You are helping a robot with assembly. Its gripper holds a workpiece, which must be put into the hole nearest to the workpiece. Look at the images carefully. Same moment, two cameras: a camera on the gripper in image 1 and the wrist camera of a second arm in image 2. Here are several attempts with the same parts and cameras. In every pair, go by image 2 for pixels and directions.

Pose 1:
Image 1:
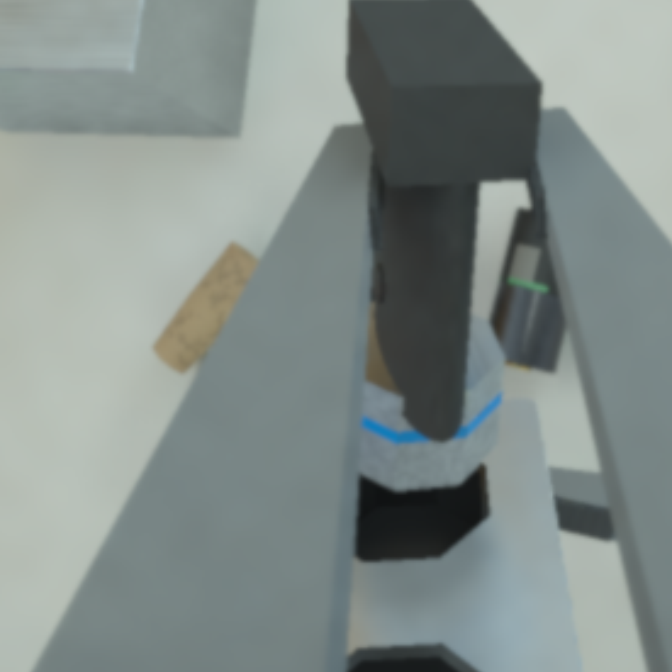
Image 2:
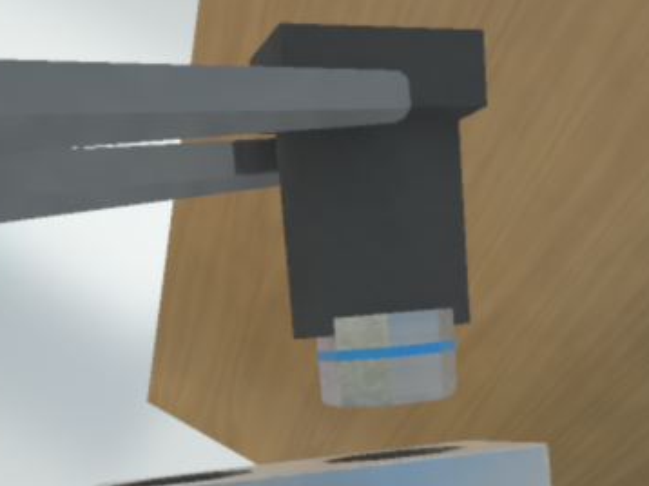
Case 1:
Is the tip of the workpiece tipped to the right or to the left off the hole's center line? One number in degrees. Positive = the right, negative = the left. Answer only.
-1.9
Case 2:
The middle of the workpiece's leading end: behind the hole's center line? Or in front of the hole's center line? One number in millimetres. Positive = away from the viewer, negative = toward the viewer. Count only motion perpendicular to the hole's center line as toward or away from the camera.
-2.2

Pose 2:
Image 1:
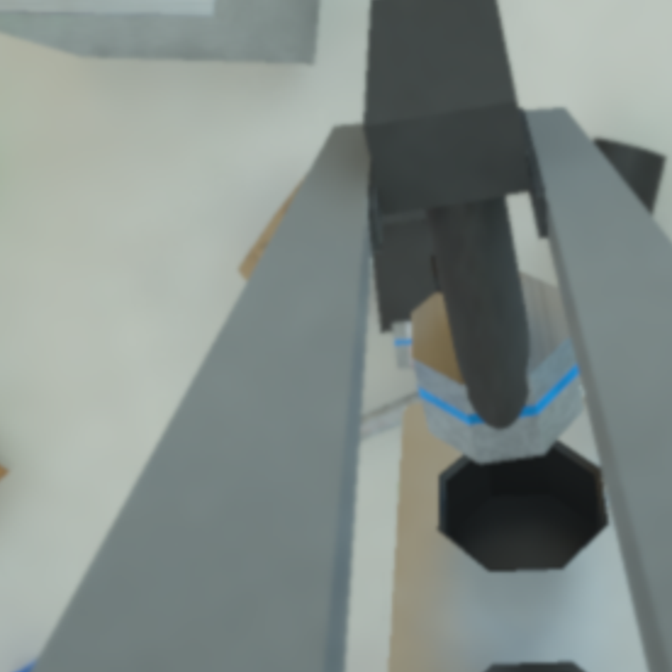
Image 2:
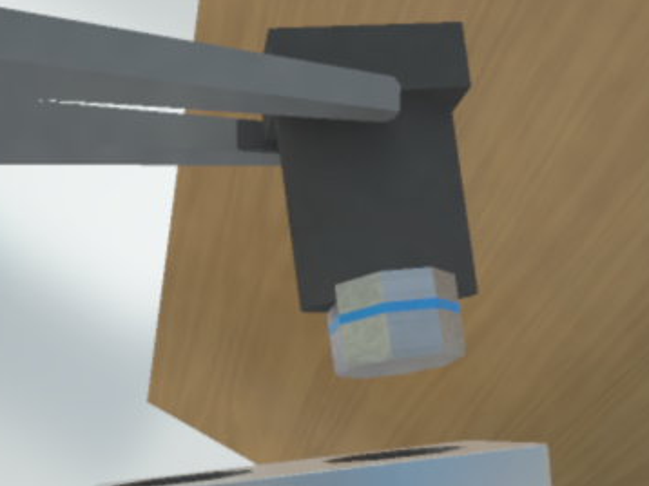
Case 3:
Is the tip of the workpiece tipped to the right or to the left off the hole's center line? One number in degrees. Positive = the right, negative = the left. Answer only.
1.8
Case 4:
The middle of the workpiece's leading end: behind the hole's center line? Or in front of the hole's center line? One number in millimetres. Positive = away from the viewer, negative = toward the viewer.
2.3
